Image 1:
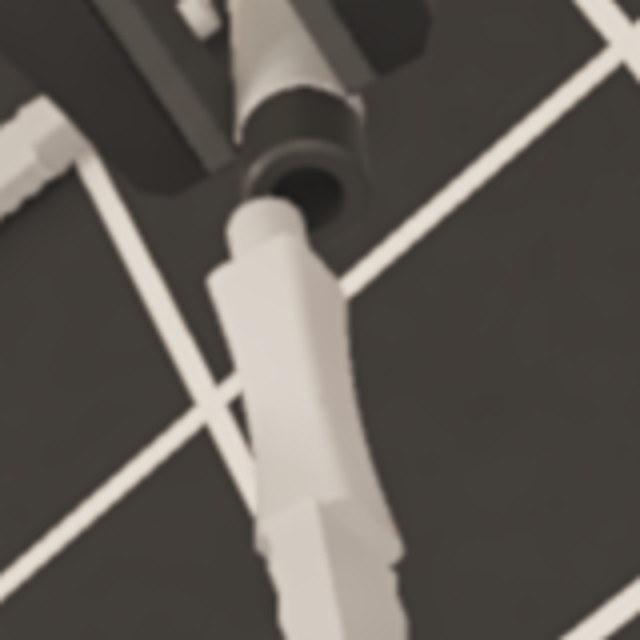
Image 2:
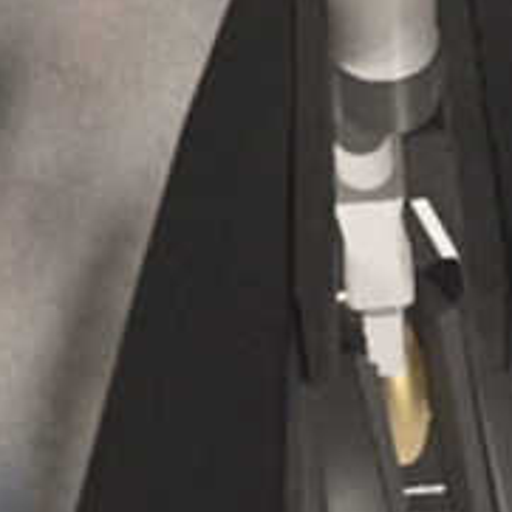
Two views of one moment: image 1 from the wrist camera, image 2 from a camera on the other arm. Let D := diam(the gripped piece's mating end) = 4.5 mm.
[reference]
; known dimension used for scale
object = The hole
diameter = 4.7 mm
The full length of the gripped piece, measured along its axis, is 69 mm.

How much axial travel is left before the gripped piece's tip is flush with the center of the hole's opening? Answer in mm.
2.2 mm
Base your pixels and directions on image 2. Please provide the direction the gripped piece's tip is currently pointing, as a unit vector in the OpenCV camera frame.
[-0.08, -0.53, -0.85]
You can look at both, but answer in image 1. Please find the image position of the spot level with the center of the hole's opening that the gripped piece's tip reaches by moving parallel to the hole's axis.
[263, 203]
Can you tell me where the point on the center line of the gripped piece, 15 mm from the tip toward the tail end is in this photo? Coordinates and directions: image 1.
[302, 413]
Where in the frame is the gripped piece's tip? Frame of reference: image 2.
[360, 132]
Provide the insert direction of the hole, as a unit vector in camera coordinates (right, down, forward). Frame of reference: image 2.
[-0.07, -0.66, -0.75]
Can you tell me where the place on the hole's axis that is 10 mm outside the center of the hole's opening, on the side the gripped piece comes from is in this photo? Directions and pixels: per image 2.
[393, 181]
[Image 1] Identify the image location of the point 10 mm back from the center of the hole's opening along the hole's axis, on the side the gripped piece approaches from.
[316, 303]
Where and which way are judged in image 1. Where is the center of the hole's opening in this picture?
[307, 199]
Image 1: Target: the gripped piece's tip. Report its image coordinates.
[264, 225]
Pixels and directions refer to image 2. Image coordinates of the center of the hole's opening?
[388, 100]
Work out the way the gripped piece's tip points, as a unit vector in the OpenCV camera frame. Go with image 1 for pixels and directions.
[-0.16, -0.84, 0.51]
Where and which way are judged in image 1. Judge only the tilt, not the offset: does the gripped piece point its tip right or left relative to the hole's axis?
Left
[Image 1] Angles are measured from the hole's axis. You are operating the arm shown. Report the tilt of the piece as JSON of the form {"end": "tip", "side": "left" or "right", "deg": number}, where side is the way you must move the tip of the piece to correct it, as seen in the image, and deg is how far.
{"end": "tip", "side": "right", "deg": 5}
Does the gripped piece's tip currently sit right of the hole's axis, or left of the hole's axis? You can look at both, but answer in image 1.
Left
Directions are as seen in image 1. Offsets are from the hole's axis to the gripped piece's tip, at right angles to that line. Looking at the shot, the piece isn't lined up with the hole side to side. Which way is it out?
Left
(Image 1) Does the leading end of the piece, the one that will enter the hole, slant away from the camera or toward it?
toward
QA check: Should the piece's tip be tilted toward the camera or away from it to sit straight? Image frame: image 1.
The tip should be tilted 8° away from the camera.
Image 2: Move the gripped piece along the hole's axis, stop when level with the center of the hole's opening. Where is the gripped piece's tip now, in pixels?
[358, 114]
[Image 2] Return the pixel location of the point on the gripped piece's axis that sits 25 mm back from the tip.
[378, 274]
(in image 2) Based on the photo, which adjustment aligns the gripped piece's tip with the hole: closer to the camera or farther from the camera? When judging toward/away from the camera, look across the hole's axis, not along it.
Farther
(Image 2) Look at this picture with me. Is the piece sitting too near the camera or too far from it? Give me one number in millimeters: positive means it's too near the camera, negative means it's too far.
+1.2 mm
